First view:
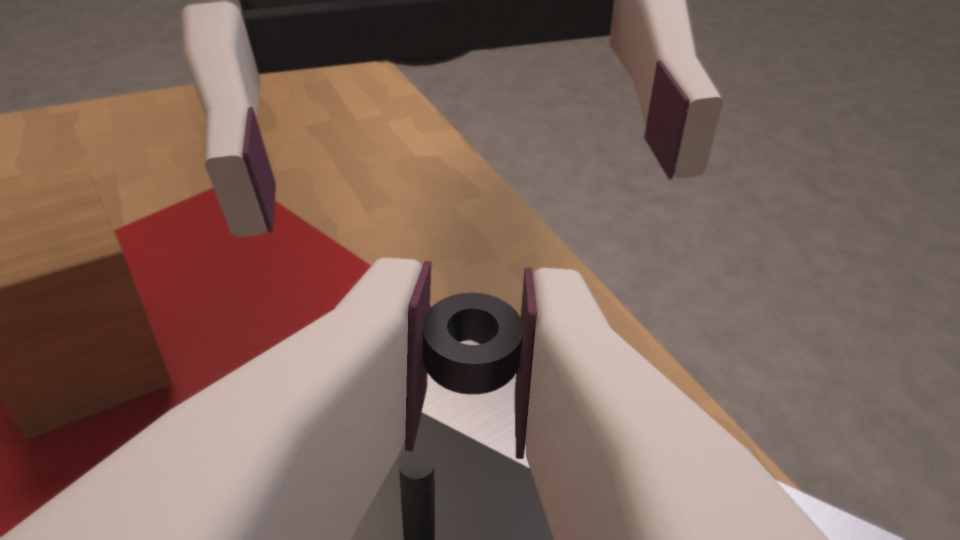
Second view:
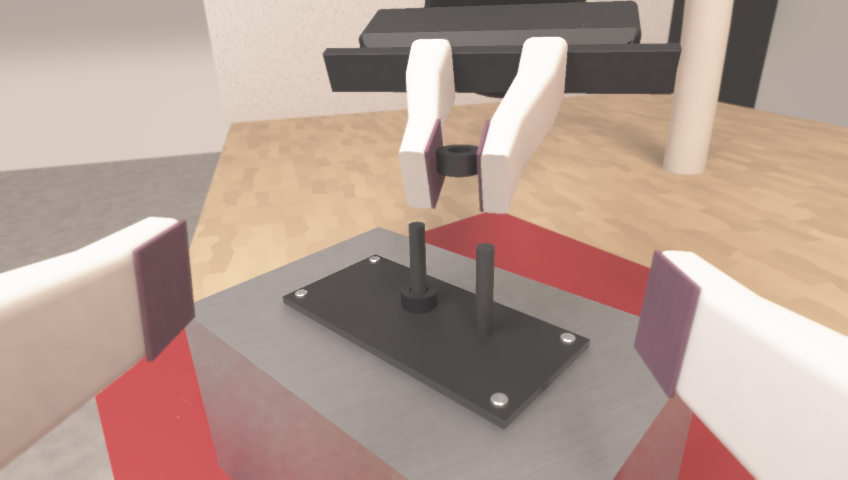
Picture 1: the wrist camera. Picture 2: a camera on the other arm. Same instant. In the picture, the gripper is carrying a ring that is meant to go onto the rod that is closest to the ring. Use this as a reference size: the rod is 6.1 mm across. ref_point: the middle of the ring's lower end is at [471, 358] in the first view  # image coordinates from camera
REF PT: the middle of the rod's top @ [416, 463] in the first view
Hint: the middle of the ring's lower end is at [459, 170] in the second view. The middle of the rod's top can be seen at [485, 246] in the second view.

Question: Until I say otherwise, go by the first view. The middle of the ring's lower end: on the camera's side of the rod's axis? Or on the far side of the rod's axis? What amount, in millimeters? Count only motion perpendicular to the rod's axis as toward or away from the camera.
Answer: far side, 0.4 mm
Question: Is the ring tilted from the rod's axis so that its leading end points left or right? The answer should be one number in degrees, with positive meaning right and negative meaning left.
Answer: 0
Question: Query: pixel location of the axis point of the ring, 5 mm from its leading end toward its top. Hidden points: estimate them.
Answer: [472, 334]
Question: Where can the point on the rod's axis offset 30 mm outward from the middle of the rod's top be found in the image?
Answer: [412, 339]
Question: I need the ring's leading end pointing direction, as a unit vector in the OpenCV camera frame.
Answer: [-0.04, 0.77, 0.64]
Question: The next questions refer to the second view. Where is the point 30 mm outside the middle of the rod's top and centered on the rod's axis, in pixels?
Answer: [487, 157]
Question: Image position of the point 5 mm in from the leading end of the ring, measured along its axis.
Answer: [459, 155]
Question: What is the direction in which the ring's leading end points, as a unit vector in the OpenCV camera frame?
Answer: [0.03, 0.92, 0.40]
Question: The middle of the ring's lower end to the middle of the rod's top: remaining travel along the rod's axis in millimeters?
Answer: 25.6 mm
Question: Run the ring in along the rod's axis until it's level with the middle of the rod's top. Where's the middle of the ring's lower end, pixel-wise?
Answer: [459, 246]
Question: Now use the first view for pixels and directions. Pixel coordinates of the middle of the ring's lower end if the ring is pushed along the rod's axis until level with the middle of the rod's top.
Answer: [466, 460]
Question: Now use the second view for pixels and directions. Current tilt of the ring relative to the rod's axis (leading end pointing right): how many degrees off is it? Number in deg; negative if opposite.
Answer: 0
